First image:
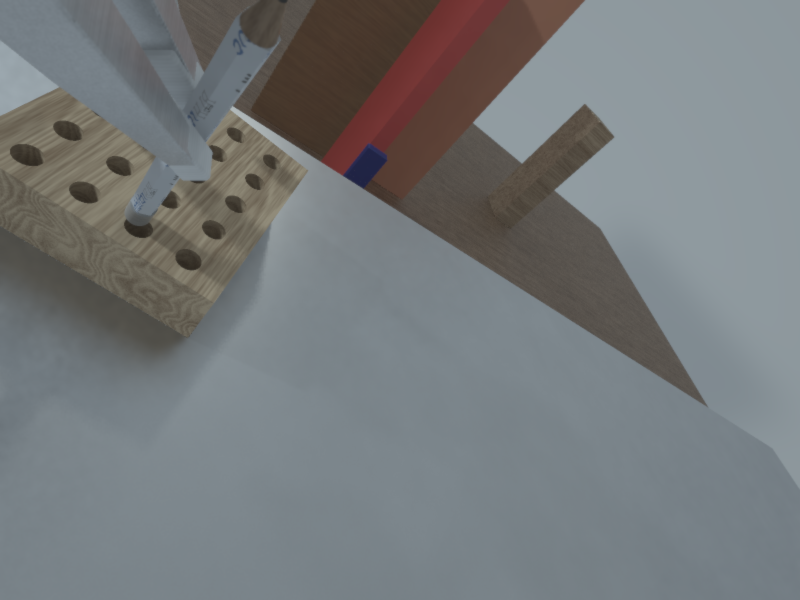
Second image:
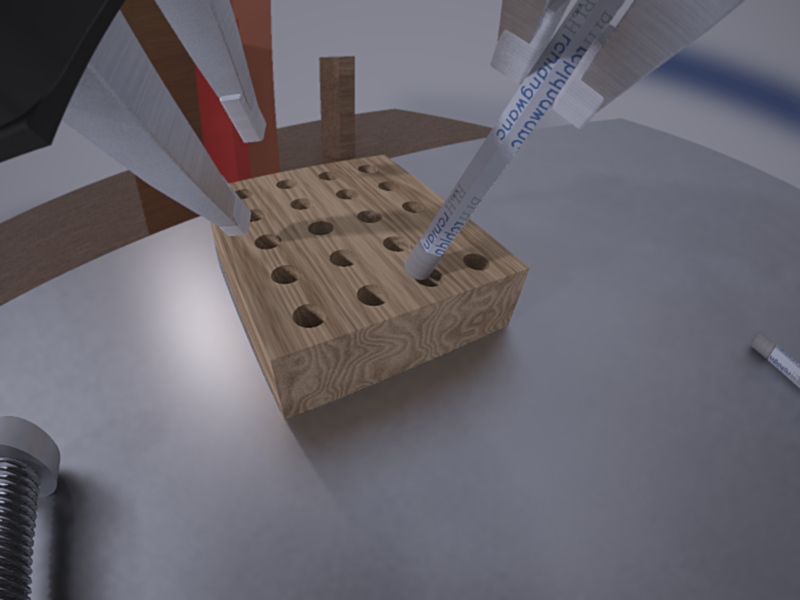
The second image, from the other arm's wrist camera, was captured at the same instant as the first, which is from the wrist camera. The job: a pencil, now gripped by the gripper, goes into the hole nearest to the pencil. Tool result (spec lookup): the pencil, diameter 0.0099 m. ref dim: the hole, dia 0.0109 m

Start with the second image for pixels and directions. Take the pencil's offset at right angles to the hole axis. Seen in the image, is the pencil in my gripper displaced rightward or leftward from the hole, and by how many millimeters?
Leftward, 4.9 mm
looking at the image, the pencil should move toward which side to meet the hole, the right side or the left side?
the right side
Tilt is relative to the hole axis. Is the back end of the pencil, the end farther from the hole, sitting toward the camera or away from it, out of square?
Toward the camera
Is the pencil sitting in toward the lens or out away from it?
out
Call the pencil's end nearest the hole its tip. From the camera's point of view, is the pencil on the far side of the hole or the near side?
The far side
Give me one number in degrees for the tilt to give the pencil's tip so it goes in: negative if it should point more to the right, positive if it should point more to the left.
-18°
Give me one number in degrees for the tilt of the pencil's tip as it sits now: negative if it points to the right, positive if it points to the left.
+18°
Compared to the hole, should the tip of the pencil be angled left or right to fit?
Right.
